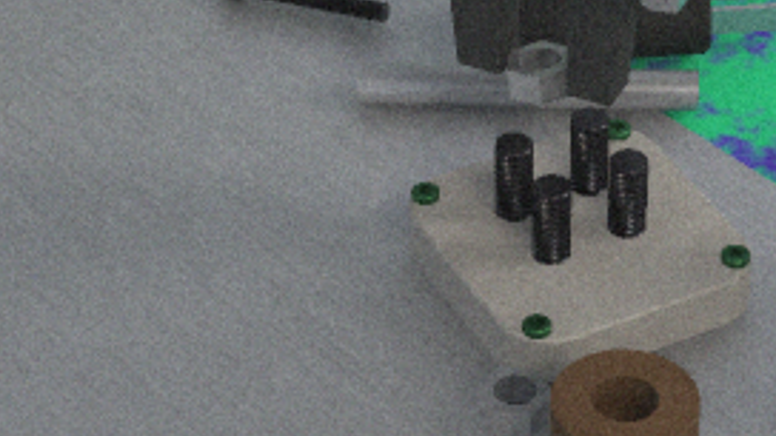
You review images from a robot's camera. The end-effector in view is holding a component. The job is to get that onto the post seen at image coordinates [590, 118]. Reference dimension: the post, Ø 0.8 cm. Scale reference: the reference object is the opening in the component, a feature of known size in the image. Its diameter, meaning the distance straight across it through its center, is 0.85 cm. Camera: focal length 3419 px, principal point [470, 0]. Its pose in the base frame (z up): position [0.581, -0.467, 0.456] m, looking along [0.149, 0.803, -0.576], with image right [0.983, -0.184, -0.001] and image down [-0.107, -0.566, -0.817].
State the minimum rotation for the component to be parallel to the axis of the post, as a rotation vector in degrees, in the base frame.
[7, 5, 0]
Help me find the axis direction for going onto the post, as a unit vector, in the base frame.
[0.00, 0.00, -1.00]
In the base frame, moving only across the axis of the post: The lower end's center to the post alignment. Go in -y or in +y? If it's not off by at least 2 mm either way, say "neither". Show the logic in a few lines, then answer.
Move right ≈ 9.6 mm, along [0.98, -0.22, 0.00]
Move away from the camera ≈ -3.2 mm, along [0.22, 0.98, 0.00]
y: 9.6 × -0.22 + -3.2 × 0.98 = -5.2 mm
So: -y
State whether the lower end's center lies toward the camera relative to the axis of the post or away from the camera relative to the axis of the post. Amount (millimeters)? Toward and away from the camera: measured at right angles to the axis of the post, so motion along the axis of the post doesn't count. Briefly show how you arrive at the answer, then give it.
Lower end at [543, 88], post at [590, 118]
Gap along the axis ≈ 4.9 mm
Pushed straight on, it lands at [542, 107]
Its miss has a component of 9.6 px away from the camera
Scale that way ≈ 3.0 px/mm
Offset = 9.6 / 3.0 = 3.2 mm
So: away, 3.2 mm
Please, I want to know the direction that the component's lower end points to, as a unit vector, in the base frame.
[0.08, -0.12, -0.99]
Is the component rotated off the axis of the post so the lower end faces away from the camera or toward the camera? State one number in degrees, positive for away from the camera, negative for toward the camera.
-6
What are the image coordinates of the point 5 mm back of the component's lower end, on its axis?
[540, 66]
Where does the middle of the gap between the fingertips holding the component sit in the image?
[542, 72]
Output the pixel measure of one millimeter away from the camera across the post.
3.0
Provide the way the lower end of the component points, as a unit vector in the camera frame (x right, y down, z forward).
[0.10, 0.87, 0.49]
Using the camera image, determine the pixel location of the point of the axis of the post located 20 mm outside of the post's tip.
[592, 37]
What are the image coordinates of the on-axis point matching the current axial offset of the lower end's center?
[590, 98]
